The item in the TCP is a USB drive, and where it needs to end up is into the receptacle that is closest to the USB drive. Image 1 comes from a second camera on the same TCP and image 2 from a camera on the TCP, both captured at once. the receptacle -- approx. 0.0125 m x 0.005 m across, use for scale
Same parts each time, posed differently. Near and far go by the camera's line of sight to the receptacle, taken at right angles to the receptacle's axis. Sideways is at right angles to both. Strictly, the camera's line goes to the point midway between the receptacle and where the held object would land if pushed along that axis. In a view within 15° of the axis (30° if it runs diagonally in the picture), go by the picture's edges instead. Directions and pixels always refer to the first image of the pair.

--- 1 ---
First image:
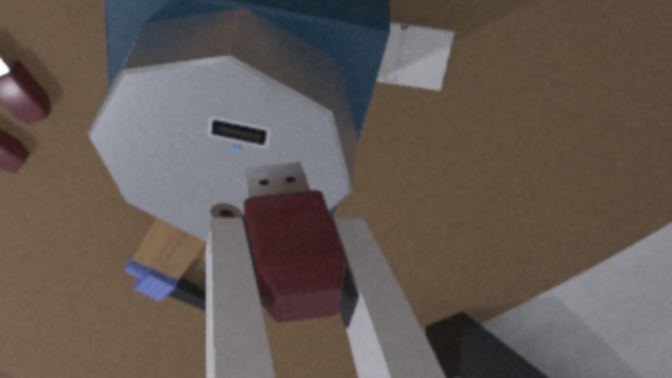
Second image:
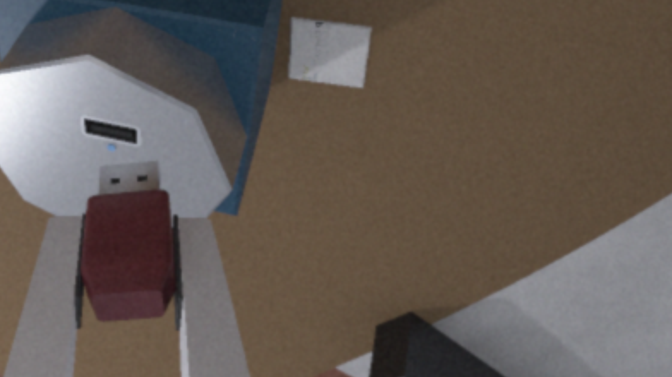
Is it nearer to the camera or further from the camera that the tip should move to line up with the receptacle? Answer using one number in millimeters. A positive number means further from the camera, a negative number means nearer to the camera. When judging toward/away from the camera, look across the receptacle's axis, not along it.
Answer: 5.0

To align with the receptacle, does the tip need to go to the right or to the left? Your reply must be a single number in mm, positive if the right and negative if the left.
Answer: -9.0
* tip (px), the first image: (272, 172)

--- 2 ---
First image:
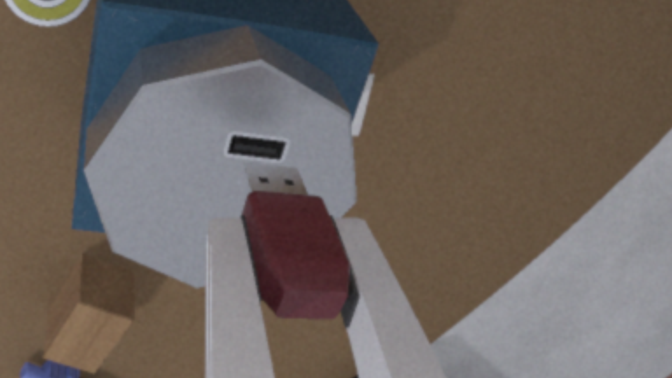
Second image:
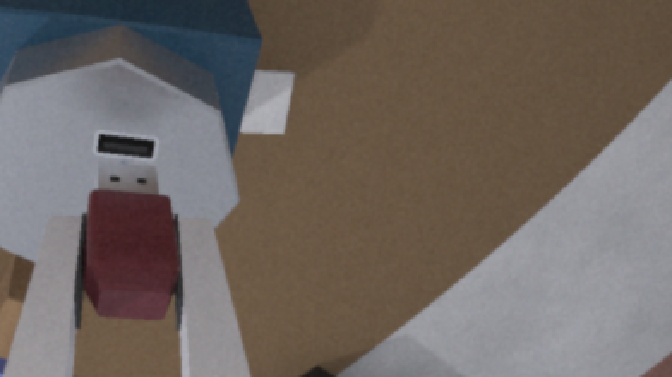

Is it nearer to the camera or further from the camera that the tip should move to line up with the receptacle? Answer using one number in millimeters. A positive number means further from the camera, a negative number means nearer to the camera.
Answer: 1.6

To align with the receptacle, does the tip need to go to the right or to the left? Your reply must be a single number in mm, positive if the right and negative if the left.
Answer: -0.7
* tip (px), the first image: (267, 173)
